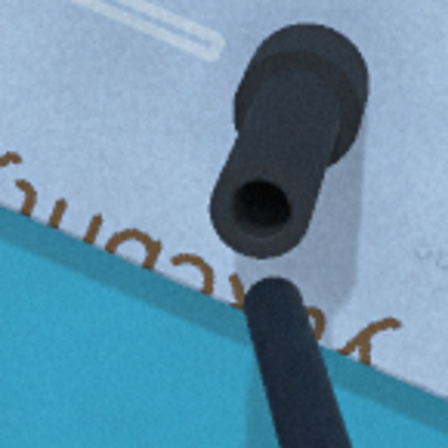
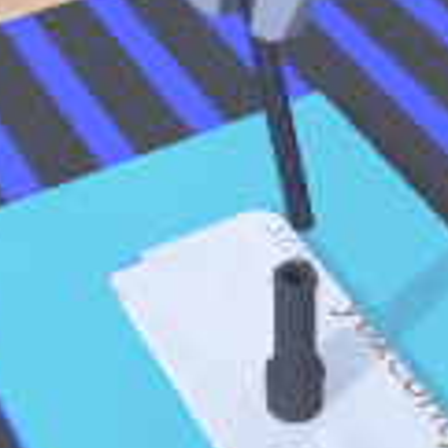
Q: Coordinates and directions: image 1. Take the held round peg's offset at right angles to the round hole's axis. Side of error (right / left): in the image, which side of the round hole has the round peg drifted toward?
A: Right

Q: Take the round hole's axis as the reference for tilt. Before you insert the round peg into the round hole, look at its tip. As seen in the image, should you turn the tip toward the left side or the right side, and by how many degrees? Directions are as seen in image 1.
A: The right side, 13 degrees

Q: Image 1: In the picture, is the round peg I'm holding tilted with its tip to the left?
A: Yes

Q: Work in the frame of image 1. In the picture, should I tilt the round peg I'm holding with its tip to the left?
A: No

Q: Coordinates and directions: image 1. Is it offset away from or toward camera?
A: Away

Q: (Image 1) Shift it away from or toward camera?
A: Toward
